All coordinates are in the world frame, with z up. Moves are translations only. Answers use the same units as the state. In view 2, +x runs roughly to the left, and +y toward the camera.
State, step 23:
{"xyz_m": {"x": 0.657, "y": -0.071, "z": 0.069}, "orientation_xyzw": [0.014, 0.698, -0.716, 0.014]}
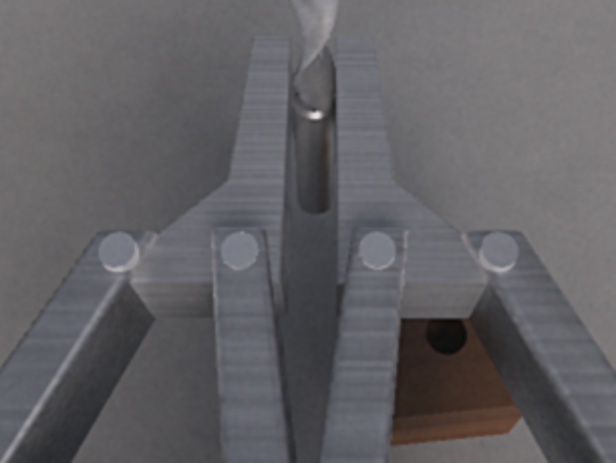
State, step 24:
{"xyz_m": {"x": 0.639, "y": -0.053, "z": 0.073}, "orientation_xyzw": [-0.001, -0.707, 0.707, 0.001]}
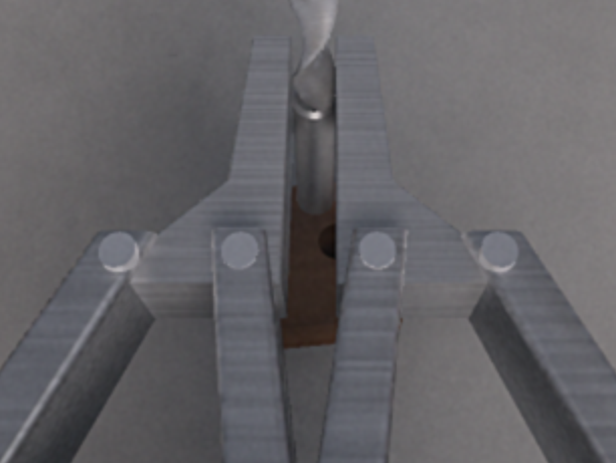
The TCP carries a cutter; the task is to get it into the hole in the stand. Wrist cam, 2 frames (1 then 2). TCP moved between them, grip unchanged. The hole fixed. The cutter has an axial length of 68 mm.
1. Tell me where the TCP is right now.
{"x": 0.639, "y": -0.053, "z": 0.073}

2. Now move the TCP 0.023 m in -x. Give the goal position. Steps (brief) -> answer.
Now at {"x": 0.639, "y": -0.053, "z": 0.073}
Move by {"x": -0.023, "y": 0.000, "z": 0.000}
x: 0.639 - 0.023 = 0.616
y: -0.053 + 0.000 = -0.053
z: 0.073 + 0.000 = 0.073
Answer: {"x": 0.616, "y": -0.053, "z": 0.073}

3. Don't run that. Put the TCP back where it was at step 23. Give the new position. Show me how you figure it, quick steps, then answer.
Now at {"x": 0.639, "y": -0.053, "z": 0.073}
Move by {"x": 0.018, "y": -0.018, "z": -0.004}
x: 0.639 + 0.018 = 0.657
y: -0.053 - 0.018 = -0.071
z: 0.073 - 0.004 = 0.069
Answer: {"x": 0.657, "y": -0.071, "z": 0.069}
